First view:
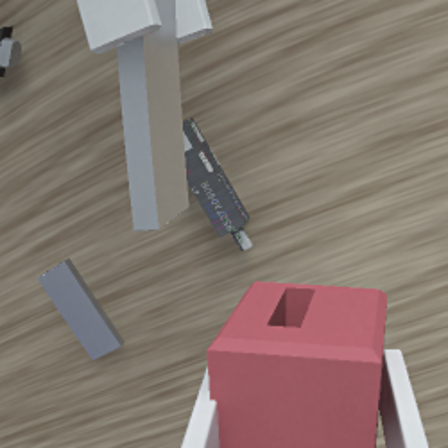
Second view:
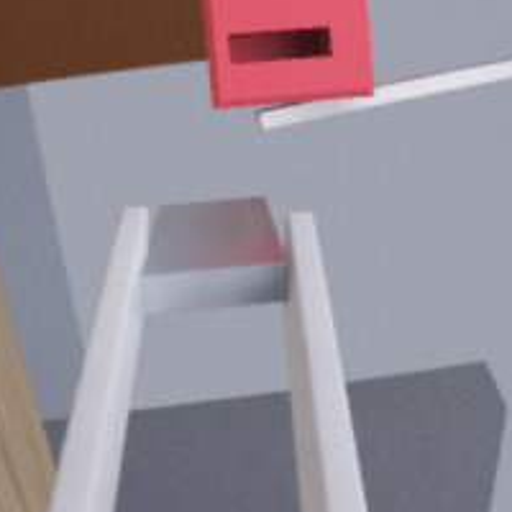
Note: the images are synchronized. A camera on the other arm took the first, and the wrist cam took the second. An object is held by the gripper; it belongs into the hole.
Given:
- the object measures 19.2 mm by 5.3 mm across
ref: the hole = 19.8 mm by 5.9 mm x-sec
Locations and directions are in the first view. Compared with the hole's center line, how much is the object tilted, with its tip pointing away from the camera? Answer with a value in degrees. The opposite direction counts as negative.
0

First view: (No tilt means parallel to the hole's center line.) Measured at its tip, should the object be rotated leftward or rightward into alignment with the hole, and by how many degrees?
Leftward, 2°

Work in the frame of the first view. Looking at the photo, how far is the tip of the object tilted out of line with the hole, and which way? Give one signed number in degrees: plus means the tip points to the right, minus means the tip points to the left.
2°

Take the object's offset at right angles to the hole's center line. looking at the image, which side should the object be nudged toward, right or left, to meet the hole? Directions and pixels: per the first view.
right

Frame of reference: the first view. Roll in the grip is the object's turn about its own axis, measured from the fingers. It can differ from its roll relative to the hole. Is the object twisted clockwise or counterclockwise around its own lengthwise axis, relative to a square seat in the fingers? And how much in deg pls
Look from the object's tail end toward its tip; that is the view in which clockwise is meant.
7° counterclockwise

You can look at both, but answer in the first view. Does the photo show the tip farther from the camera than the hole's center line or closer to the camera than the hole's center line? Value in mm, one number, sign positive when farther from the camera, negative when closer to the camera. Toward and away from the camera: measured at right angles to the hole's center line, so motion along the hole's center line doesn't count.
23

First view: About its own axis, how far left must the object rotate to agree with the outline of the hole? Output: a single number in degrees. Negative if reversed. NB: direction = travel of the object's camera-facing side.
0

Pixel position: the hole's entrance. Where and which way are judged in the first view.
(292, 306)

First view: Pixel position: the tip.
(163, 218)

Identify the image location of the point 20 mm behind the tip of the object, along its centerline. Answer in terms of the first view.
(154, 123)

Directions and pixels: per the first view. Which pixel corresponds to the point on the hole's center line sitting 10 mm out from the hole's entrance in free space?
(293, 253)

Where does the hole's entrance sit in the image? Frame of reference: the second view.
(280, 45)

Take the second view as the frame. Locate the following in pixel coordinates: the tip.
(213, 215)

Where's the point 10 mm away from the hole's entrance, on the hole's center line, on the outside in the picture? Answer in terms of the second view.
(283, 43)

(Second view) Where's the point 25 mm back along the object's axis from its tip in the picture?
(214, 245)

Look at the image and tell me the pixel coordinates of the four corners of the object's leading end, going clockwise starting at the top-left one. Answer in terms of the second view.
(159, 205), (264, 196), (267, 224), (162, 233)

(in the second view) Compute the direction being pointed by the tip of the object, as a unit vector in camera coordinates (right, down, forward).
[-0.02, -0.22, 0.97]

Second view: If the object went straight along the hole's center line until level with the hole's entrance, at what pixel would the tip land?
(214, 205)

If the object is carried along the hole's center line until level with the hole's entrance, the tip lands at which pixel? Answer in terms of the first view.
(166, 272)

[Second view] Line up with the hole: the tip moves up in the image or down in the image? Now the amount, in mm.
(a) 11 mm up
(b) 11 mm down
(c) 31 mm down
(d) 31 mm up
d

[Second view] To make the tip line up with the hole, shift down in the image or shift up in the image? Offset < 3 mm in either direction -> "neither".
up
